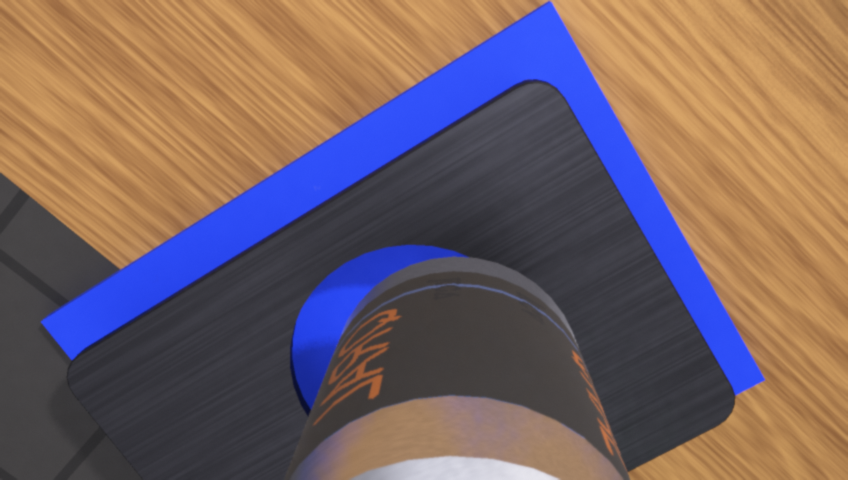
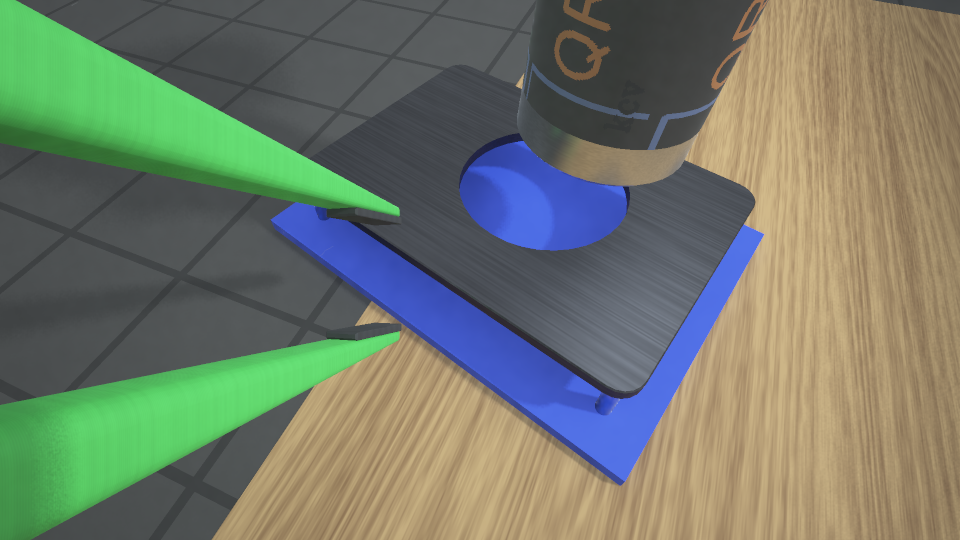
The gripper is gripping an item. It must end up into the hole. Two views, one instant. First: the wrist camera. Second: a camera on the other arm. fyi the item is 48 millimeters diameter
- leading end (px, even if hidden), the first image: [456, 371]
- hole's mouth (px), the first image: [414, 363]
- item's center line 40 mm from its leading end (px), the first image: [456, 469]
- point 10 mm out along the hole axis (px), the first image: [412, 383]
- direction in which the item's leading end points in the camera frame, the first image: [0.04, -0.22, 0.98]
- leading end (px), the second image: [599, 135]
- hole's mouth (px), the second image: [543, 184]
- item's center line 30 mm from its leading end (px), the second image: [635, 27]
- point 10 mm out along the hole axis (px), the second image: [547, 161]
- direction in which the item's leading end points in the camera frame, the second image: [-0.07, 0.62, 0.78]
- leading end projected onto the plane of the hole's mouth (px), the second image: [582, 196]
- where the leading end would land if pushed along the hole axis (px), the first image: [455, 324]
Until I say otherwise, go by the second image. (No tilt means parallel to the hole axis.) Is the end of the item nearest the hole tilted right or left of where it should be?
left
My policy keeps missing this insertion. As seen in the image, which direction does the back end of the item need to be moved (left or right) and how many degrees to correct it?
Left, 3 degrees
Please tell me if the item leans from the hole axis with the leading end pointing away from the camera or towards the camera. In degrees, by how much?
towards, 3°
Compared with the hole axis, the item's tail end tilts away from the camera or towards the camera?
away
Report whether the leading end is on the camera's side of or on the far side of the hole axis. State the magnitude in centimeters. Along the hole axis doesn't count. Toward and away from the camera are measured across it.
camera's side, 0.20 cm
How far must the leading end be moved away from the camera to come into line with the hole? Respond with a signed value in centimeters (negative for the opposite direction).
0.20
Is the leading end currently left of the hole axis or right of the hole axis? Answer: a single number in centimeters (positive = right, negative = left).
1.33
